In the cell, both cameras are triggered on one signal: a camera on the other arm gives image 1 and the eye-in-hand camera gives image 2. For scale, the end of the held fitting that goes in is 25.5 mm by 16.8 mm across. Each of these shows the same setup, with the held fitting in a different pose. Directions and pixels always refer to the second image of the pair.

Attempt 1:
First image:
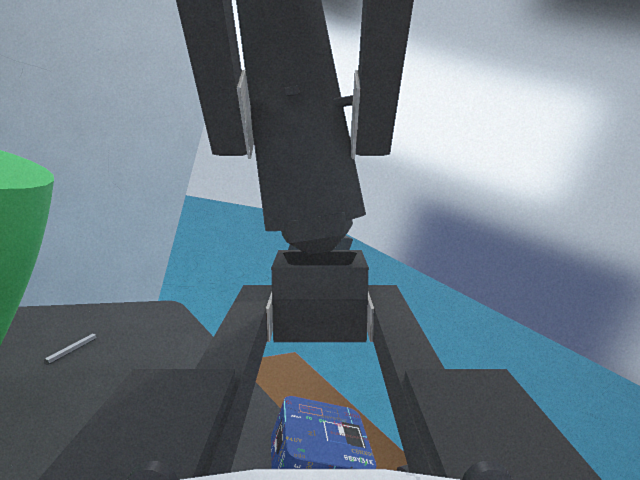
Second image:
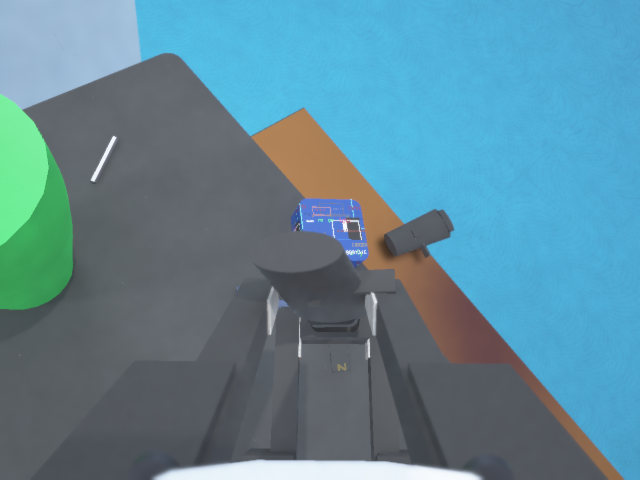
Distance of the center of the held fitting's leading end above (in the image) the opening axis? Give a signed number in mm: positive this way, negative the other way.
0.4

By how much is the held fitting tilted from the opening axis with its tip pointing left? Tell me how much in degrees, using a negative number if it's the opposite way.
-9

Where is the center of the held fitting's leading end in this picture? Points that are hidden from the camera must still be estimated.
(335, 309)

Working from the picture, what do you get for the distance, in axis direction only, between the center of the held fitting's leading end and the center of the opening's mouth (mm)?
2.8

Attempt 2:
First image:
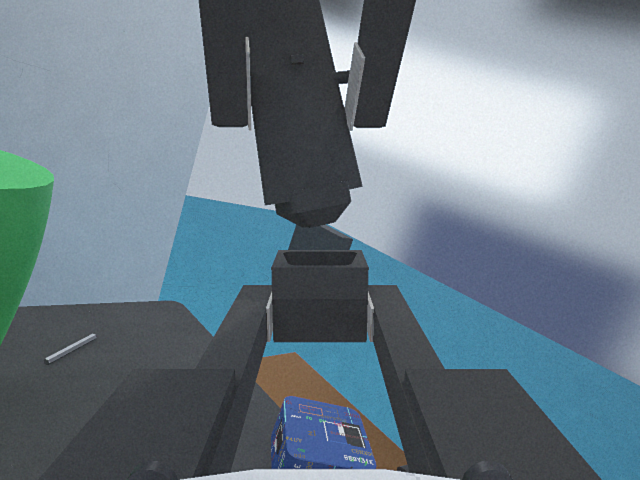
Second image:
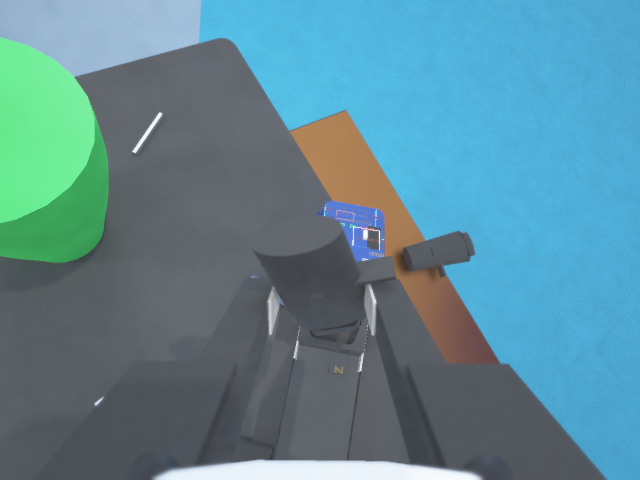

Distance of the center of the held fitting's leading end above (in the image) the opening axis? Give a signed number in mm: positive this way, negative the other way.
0.3

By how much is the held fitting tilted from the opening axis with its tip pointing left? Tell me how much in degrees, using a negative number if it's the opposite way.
-9

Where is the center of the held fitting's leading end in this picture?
(335, 317)

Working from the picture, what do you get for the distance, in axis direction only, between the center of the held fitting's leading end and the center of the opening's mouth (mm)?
11.6

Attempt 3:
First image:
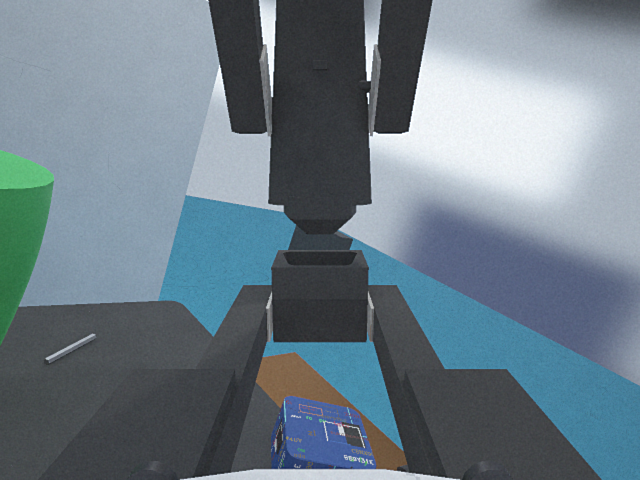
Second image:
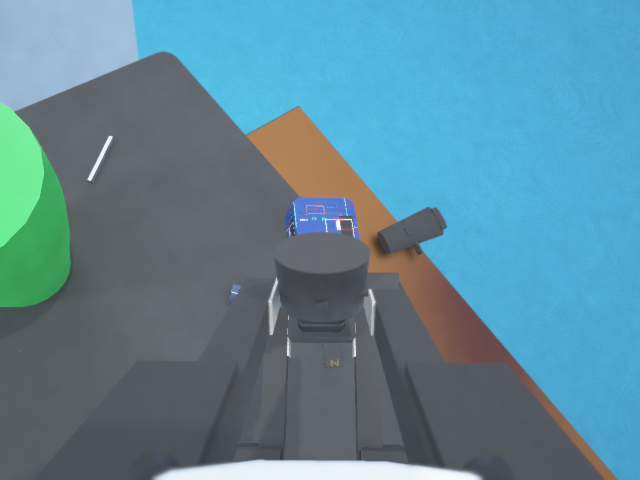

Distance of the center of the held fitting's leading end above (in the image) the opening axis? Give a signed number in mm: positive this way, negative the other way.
0.0

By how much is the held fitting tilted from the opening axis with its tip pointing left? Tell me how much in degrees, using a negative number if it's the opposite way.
0

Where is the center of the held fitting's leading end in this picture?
(321, 309)

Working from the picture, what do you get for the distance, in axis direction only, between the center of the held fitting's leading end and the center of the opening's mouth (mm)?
9.0
